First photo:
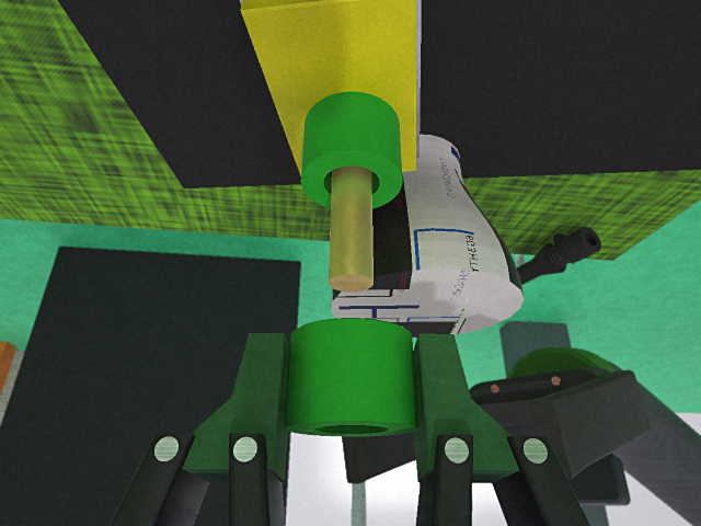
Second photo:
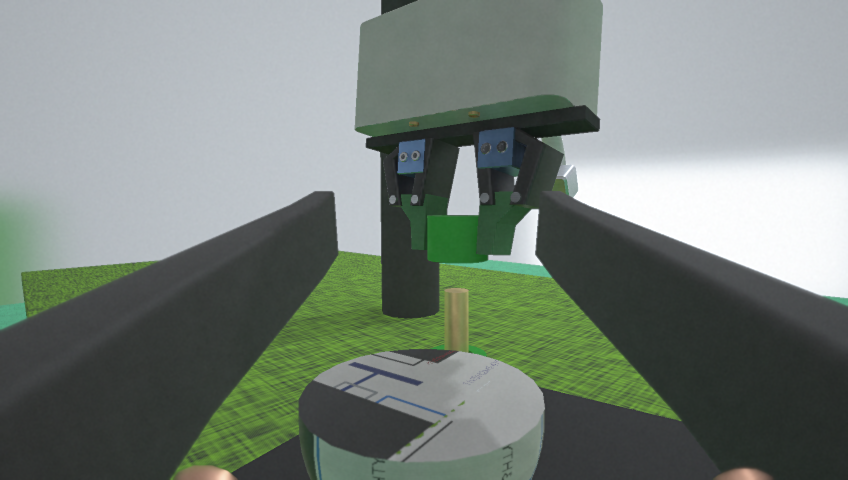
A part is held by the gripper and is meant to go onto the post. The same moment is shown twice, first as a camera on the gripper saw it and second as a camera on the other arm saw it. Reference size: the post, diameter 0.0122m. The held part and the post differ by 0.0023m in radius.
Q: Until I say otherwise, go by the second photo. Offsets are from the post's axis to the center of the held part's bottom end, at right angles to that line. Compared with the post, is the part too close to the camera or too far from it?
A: Too far
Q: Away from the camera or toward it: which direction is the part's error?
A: Away from the camera.
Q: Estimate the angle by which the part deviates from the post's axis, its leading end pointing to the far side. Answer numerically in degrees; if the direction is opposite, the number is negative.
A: 0
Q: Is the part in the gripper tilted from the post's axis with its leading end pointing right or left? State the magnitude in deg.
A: 0°
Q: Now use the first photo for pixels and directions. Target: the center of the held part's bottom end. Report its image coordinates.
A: [351, 337]
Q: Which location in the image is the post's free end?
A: [351, 283]
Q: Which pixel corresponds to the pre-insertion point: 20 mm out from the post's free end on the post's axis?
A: [350, 356]
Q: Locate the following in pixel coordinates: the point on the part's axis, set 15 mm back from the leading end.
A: [351, 399]
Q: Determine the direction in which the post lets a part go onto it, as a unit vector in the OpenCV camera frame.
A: [0.00, -0.90, 0.44]
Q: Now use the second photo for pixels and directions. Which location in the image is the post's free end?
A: [456, 290]
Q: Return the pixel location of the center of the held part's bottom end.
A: [457, 259]
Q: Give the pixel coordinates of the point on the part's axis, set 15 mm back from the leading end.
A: [457, 229]
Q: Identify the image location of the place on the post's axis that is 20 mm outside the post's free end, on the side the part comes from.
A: [456, 250]
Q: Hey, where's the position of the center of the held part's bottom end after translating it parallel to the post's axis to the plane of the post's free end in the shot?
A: [457, 290]
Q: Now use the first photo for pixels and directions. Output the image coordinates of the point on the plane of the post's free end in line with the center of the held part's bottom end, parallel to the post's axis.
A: [351, 281]
